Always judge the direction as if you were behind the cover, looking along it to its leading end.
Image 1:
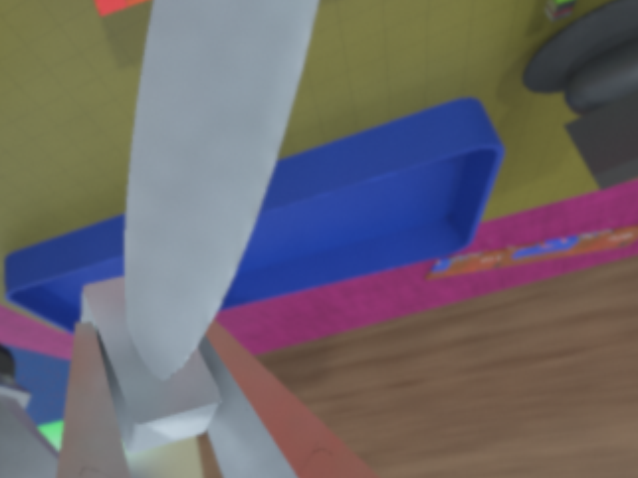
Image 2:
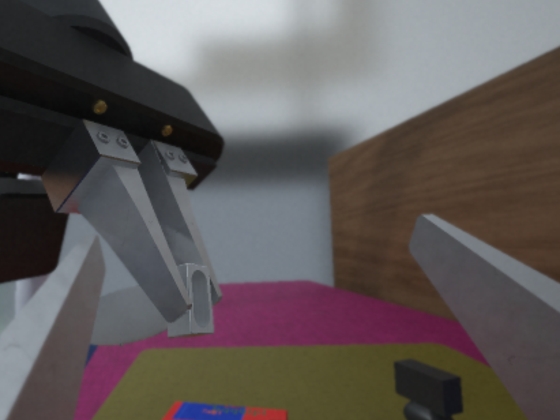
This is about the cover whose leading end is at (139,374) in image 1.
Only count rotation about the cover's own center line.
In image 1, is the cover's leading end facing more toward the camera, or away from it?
Away
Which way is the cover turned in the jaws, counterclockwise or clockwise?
Counterclockwise
